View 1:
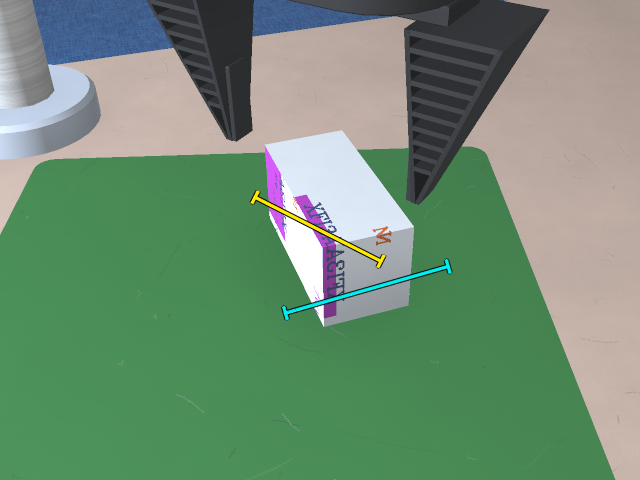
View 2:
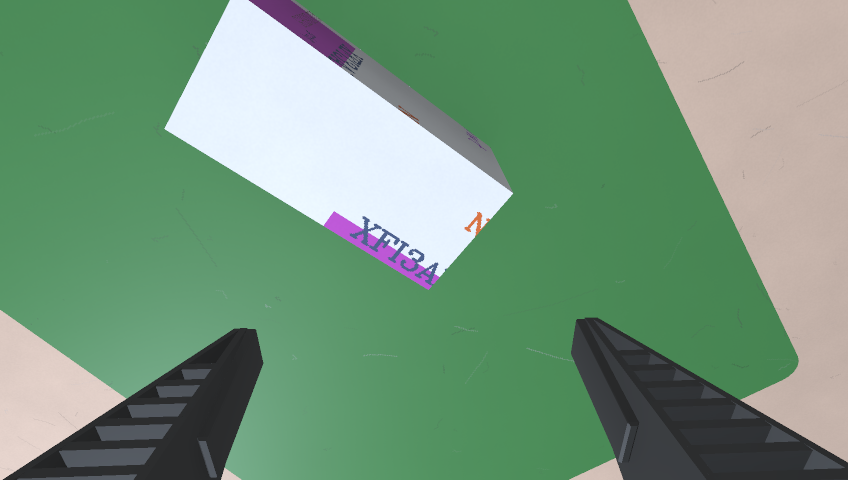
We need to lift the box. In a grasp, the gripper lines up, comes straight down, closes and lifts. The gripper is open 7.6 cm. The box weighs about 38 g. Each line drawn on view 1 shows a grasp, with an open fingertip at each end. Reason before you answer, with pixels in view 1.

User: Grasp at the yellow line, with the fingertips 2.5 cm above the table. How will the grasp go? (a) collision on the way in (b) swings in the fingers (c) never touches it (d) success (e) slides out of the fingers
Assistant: Open fingertips: (255, 197) and (380, 261)
Way in: a finger hits the box at (392, 223).
Answer: a
